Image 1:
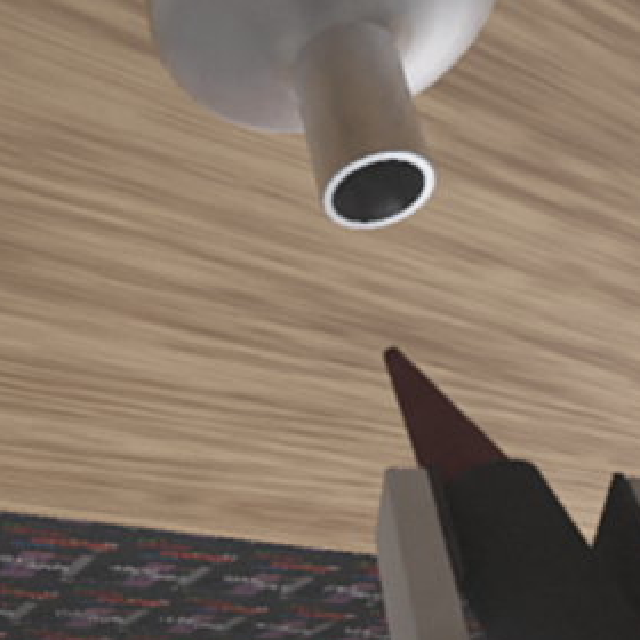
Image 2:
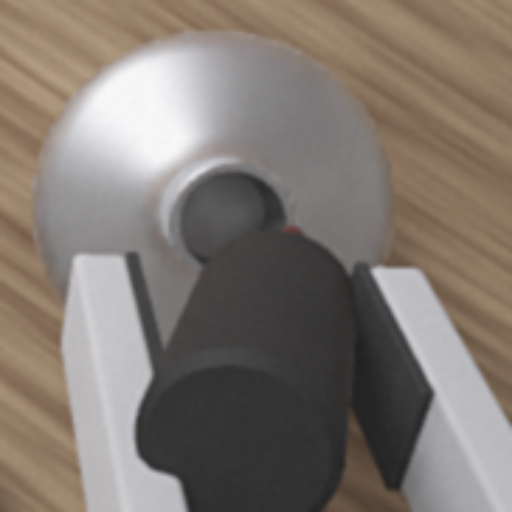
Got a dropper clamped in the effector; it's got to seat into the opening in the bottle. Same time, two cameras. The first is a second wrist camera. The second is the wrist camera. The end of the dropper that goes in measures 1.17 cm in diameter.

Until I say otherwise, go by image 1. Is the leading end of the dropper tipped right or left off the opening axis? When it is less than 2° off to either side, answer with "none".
left

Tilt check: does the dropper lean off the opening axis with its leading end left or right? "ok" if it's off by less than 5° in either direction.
left

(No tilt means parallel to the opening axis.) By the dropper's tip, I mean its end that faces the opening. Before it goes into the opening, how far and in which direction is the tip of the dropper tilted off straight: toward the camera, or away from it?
8° away from the camera

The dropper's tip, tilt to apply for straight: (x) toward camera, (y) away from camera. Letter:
x

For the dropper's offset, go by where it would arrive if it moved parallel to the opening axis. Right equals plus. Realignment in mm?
4.0 mm

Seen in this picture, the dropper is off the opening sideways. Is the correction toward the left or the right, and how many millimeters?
Toward the right, 4.0 mm
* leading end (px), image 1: (390, 352)
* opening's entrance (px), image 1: (378, 192)
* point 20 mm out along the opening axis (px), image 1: (408, 303)
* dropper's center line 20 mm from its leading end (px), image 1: (458, 462)
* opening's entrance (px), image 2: (232, 223)
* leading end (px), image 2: (292, 235)
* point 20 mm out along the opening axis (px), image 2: (248, 232)
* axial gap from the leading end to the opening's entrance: 27.3 mm
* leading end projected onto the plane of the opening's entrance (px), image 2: (263, 221)
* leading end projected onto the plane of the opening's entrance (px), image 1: (350, 197)
